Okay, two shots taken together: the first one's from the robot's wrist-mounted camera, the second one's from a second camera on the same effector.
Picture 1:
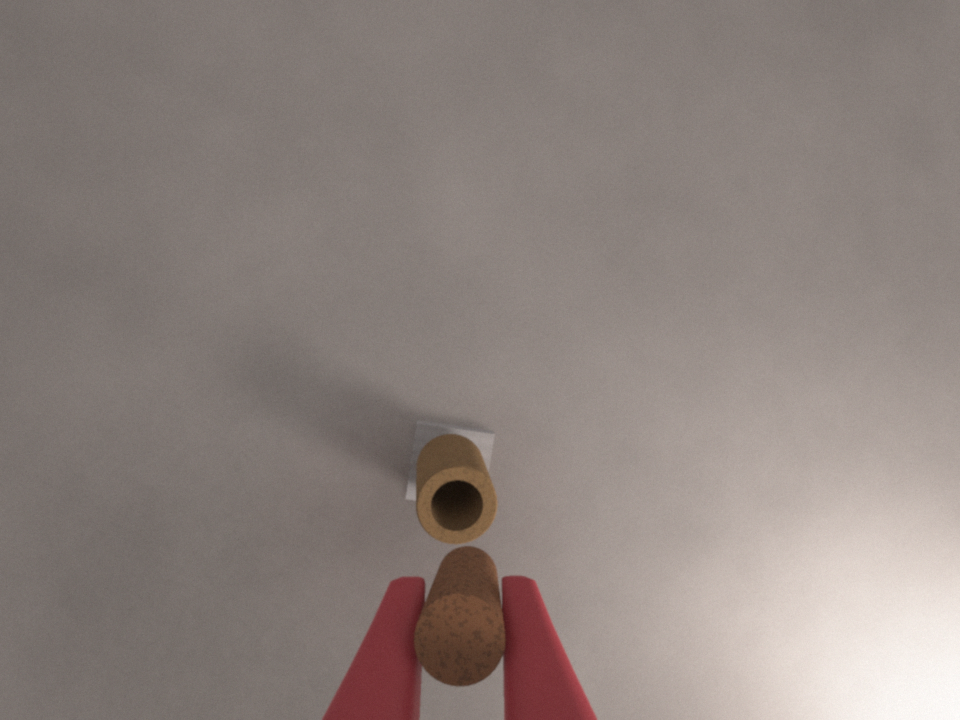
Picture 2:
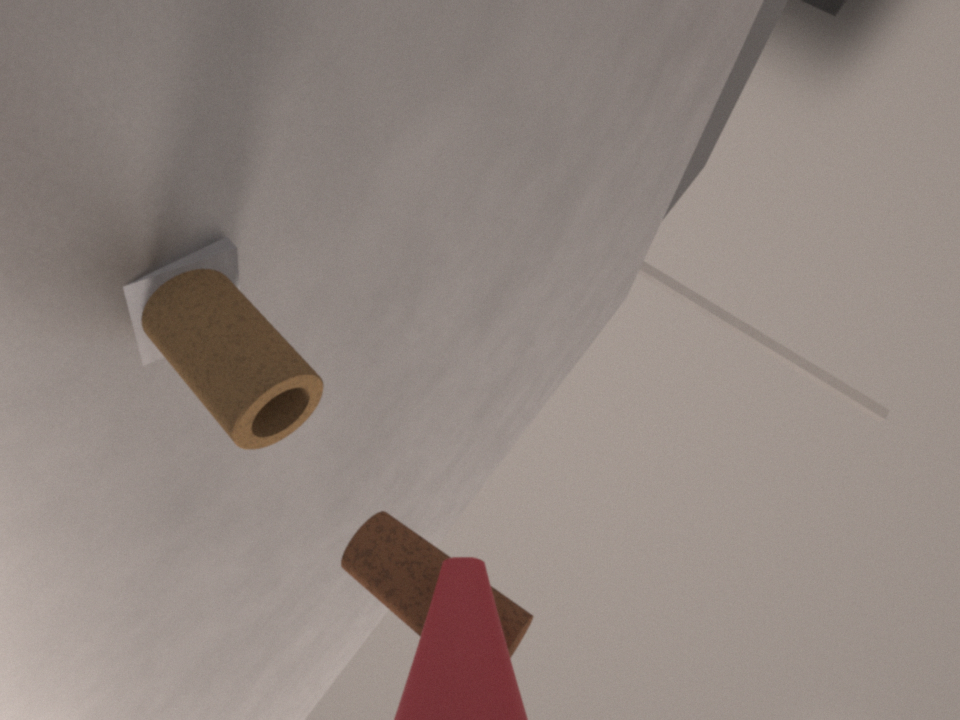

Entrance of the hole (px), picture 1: (457, 505)
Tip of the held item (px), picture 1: (467, 576)
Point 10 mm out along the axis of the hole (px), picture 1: (459, 521)
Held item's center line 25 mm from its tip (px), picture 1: (461, 626)
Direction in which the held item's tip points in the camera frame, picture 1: [0.02, 0.05, 1.00]
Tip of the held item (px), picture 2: (365, 540)
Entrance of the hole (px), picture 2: (281, 412)
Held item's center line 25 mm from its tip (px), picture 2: (483, 633)
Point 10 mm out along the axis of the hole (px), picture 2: (313, 449)
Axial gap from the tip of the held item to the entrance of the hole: 0.0294 m
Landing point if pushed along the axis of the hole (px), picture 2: (265, 423)
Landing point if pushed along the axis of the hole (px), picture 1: (458, 519)

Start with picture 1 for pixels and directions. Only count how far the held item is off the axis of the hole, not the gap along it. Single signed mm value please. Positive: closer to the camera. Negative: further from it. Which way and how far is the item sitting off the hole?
-3.4

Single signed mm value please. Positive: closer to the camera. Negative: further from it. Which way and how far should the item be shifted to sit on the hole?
3.4

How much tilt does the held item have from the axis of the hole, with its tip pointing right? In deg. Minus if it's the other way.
5.0

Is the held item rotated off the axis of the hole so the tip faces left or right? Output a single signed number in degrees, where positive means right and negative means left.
5.0

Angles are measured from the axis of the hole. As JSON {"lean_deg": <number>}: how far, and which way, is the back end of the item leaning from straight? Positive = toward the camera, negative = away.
{"lean_deg": 10.1}

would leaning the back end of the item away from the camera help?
yes

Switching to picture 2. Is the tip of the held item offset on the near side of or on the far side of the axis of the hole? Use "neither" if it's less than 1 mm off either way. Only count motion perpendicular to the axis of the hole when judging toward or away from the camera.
neither
